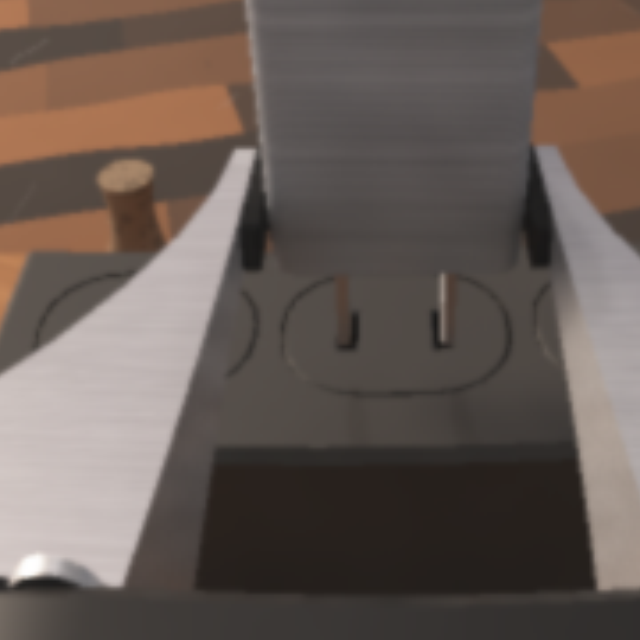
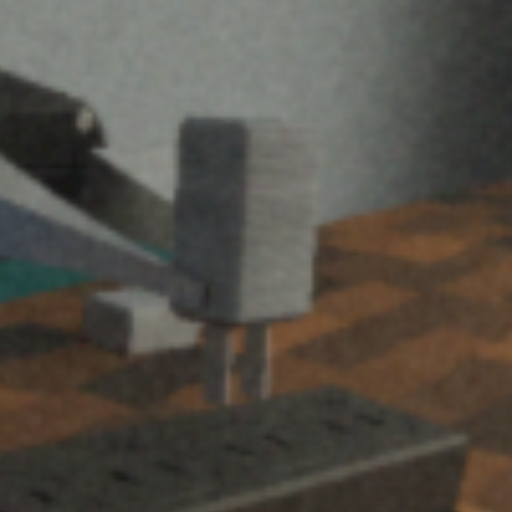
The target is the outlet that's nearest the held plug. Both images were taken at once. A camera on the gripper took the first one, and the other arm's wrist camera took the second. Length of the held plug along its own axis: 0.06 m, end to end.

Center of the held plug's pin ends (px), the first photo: x=396, y=328
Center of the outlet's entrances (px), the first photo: x=396, y=329
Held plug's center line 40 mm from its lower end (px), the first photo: x=394, y=67
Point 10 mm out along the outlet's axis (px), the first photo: x=396, y=272
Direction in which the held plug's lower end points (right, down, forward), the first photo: [0.05, 0.79, 0.61]
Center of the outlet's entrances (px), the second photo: x=257, y=445
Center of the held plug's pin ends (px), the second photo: x=234, y=400
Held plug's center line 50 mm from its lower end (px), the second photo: x=248, y=164
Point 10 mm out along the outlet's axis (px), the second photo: x=264, y=400
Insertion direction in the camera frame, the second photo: [-0.13, 0.93, 0.33]
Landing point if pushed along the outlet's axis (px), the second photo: x=229, y=433
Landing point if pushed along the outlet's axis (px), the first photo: x=396, y=369
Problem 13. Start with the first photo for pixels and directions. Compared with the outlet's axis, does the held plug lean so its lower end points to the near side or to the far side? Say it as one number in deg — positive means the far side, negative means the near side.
7
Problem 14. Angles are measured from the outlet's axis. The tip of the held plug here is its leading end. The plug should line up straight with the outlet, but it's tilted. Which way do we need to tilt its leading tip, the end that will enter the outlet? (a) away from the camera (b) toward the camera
b
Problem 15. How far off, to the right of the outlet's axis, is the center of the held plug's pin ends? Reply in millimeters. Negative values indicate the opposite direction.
0
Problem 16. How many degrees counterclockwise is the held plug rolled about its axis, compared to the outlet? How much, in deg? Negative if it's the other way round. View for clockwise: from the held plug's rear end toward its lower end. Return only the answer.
-1
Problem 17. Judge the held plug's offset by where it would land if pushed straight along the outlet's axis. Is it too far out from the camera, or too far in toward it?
Too far in toward the camera, 8 mm.
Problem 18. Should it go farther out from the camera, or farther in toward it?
Farther out from the camera, 8 mm.
